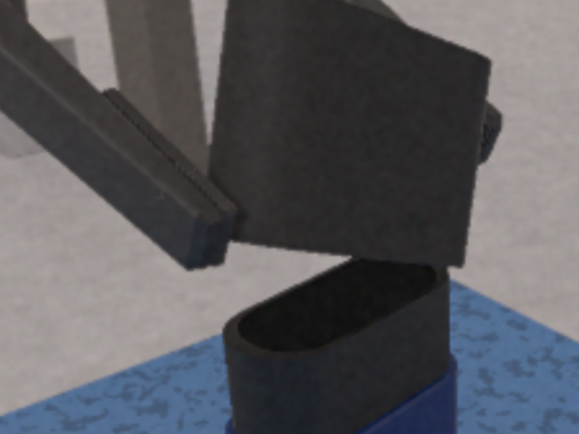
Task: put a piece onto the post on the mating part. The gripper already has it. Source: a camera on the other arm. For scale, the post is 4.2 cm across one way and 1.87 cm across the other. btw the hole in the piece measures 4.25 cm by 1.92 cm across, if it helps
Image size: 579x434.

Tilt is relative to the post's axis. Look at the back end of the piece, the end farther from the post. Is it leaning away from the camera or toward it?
Away
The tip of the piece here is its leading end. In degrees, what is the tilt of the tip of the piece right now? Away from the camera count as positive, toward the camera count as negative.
-23°
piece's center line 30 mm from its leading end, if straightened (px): (330, 52)
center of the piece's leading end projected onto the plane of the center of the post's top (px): (344, 309)
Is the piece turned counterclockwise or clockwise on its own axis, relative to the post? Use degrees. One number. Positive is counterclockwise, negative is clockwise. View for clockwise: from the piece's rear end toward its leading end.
-2
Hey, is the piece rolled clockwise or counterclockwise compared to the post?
clockwise
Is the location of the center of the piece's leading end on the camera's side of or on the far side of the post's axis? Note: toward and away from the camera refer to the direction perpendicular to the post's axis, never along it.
camera's side
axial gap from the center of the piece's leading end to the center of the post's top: 9.6 mm
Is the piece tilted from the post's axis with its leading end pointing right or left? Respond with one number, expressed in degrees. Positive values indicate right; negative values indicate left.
-10
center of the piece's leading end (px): (341, 253)
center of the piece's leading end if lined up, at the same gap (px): (339, 243)
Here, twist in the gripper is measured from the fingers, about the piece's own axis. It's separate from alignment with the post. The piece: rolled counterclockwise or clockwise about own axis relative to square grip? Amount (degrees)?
counterclockwise, 2°
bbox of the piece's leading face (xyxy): [200, 235, 463, 268]
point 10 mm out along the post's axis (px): (339, 241)
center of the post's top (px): (342, 298)
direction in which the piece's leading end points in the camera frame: [-0.14, 0.99, 0.08]
